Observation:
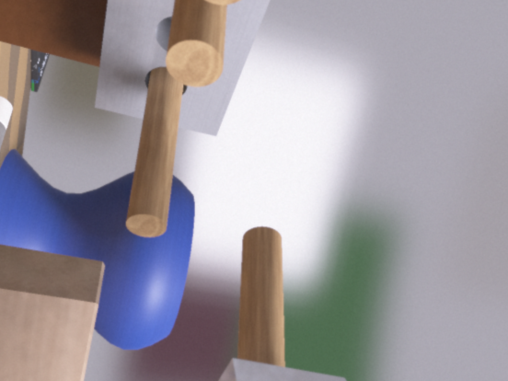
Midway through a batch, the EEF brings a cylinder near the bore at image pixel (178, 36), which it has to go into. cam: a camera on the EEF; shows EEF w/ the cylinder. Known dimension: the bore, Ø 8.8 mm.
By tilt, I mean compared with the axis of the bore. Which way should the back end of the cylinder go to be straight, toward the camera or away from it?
Away from the camera, by 8°.

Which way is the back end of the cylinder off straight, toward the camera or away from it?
Toward the camera, by 8°.

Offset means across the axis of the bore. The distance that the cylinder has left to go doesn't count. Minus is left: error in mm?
17.6 mm

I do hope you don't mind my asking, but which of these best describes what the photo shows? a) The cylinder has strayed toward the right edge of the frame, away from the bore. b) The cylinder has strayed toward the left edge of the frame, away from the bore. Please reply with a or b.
a

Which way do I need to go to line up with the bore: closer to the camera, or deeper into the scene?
Closer to the camera.
